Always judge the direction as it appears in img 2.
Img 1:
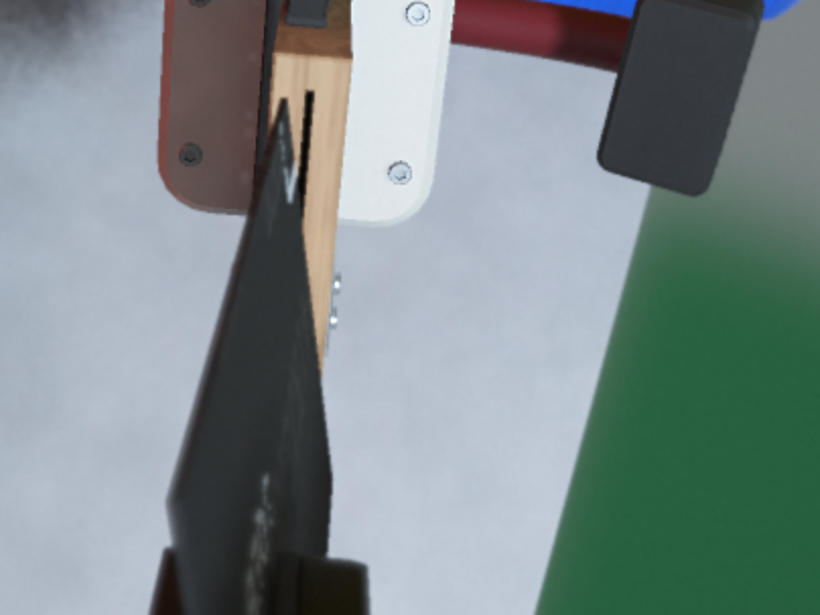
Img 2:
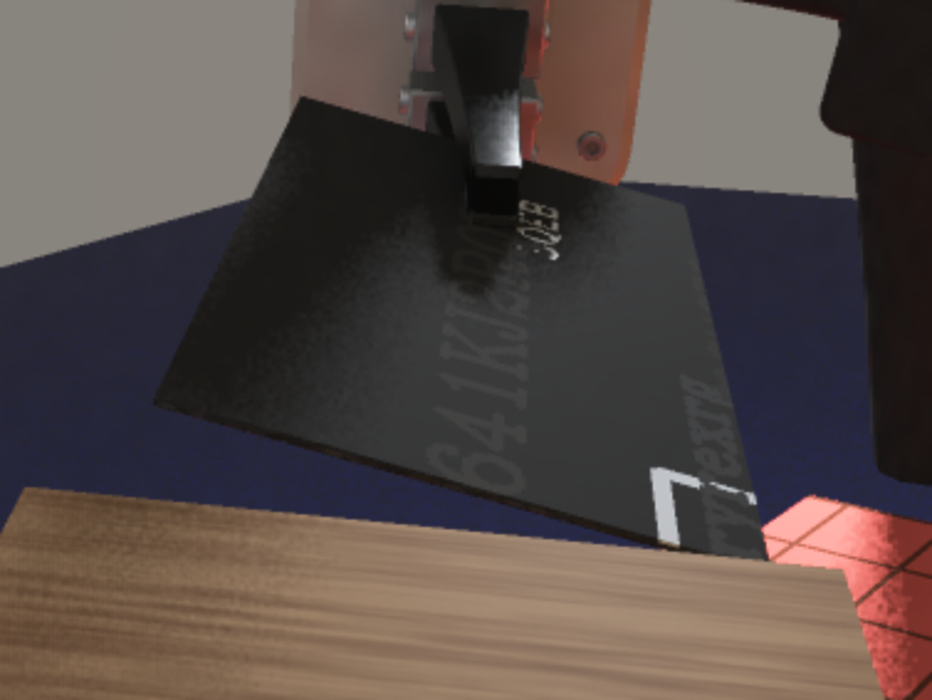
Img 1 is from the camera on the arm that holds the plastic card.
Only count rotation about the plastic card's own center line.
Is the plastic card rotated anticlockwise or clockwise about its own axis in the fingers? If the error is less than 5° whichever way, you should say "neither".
Clockwise
